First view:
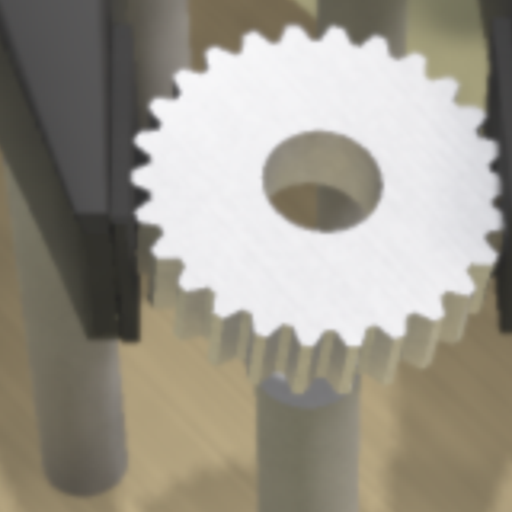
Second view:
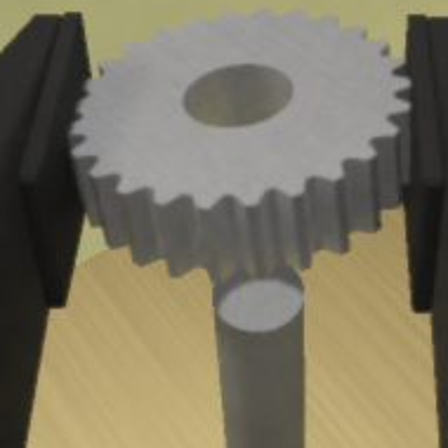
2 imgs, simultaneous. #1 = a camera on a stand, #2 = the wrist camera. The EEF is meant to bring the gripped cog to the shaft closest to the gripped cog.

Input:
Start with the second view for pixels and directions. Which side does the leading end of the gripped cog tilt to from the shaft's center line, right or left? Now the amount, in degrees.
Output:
4° right
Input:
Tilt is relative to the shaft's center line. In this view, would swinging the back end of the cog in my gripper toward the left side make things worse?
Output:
Yes
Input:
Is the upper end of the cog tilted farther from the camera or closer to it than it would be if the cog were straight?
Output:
farther
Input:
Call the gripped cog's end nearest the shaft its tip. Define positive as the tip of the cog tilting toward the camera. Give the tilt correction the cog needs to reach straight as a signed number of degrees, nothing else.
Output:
-10
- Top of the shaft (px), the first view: (307, 365)
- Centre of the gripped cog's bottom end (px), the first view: (313, 232)
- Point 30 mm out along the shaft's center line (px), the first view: (308, 117)
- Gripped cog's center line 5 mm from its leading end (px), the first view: (319, 198)
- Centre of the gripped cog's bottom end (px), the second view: (248, 164)
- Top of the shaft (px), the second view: (258, 292)
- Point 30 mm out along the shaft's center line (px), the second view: (247, 63)
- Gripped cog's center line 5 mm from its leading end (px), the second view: (241, 118)
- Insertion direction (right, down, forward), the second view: [0.02, 0.76, 0.65]
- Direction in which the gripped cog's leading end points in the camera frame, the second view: [0.10, 0.85, 0.51]
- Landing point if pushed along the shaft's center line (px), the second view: (254, 287)
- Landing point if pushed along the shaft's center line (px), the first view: (312, 370)
